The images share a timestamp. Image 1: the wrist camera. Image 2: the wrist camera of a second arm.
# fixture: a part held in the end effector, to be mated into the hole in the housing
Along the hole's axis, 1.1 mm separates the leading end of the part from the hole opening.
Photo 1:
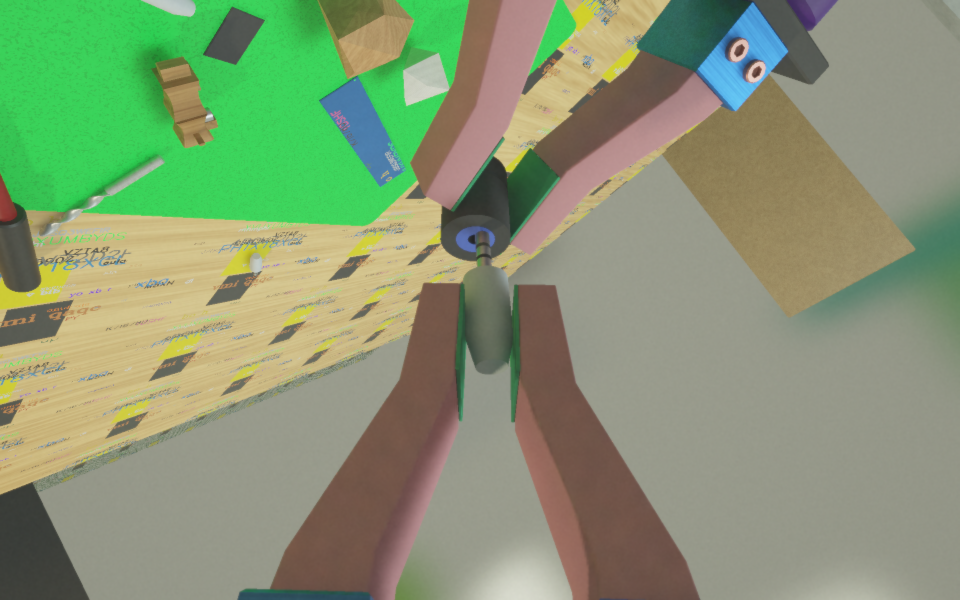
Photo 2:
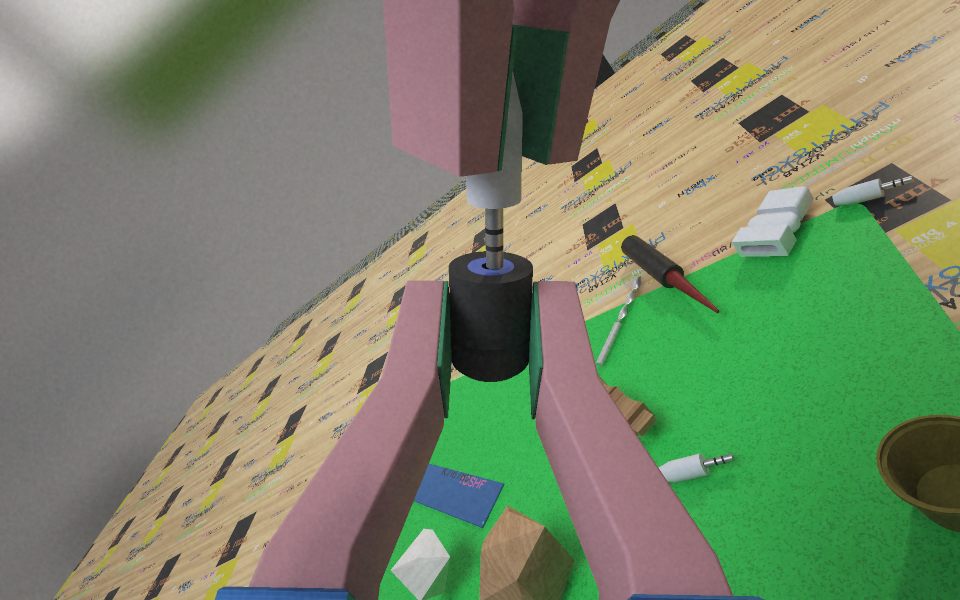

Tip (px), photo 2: (494,267)
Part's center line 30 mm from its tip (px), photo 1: (489,340)
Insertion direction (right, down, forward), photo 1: [-0.01, -0.83, 0.56]
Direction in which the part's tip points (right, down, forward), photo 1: [-0.05, -0.81, 0.58]
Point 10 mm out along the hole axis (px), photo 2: (491,219)
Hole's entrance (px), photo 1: (475,239)
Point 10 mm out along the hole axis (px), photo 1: (475,271)
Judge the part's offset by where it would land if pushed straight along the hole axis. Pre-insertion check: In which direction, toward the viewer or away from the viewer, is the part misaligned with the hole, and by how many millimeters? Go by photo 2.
Toward the viewer, 3.5 mm
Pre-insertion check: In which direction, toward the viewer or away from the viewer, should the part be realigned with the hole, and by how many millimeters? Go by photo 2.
Away from the viewer, 3.5 mm
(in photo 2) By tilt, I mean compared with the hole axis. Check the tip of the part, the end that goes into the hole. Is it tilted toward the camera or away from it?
Away from it
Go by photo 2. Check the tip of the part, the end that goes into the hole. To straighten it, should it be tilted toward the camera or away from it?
Toward the camera
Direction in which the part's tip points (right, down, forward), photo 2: [0.02, 0.88, 0.48]
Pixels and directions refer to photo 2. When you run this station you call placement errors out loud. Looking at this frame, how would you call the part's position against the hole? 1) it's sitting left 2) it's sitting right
2
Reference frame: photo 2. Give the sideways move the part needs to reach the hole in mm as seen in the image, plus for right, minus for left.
-0.8 mm
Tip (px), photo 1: (482,234)
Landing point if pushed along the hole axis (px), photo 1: (481,230)
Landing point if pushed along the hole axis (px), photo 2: (494,272)
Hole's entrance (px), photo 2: (490,266)
